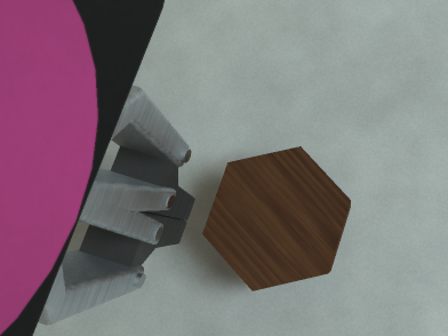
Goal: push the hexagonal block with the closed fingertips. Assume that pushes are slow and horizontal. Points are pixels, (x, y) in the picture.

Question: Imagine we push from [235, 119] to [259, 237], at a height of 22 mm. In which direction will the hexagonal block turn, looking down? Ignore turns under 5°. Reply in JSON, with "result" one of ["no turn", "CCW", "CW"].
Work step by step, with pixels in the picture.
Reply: In the picture, it goes mostly down.
The center of mass is at [282, 219].
The push's line passes left of the center of mass.
Pushing down, left of the center of mass, turns it counterclockwise.
Answer: {"result": "CCW"}
